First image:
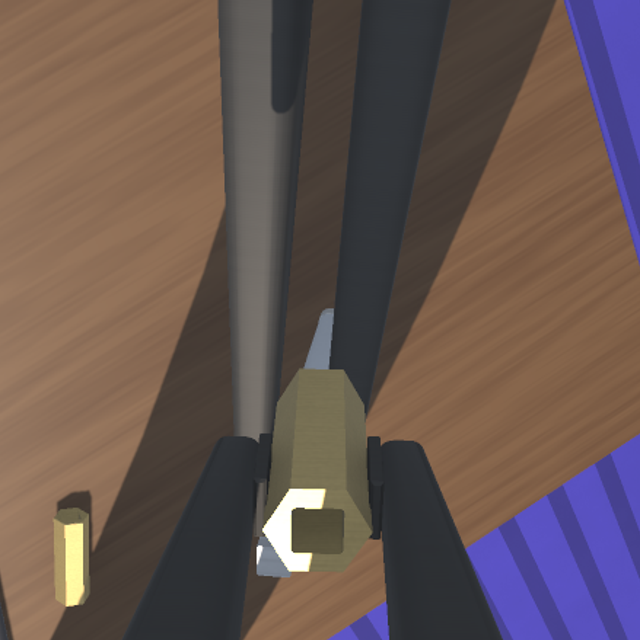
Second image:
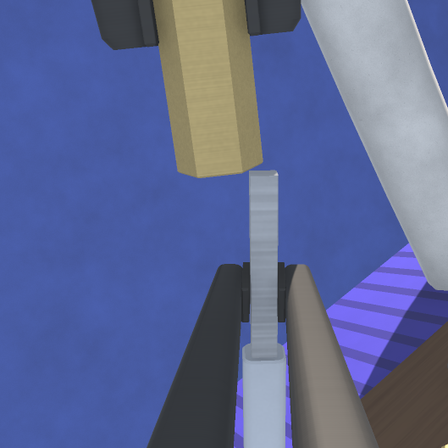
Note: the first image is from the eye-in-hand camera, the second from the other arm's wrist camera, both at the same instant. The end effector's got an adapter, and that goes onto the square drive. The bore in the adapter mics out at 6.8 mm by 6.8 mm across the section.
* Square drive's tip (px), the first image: x=273, y=562
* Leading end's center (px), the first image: x=320, y=403
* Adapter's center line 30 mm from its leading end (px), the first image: x=318, y=493
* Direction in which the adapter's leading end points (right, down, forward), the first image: [0.00, -0.42, 0.91]
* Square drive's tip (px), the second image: x=263, y=173
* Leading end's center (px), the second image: x=220, y=168
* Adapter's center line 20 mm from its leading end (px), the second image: x=204, y=40
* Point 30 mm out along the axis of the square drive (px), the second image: x=263, y=32
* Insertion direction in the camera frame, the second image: [0.00, 0.95, 0.30]
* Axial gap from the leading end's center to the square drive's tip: 8.1 mm
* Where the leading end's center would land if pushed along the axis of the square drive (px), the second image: x=221, y=216
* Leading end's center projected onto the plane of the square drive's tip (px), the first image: x=326, y=383
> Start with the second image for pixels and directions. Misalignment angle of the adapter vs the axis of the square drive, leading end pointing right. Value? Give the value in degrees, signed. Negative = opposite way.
6
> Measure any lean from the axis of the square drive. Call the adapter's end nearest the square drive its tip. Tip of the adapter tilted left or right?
Right
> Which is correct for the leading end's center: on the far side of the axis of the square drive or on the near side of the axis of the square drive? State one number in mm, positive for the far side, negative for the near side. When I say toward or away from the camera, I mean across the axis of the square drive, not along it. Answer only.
-36.9
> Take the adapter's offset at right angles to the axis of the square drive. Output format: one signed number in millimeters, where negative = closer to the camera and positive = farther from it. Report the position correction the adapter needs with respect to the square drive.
36.9
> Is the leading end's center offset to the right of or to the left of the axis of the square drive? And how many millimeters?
Left, 8.1 mm
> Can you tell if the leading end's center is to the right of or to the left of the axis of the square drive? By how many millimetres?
Left, 8.1 mm
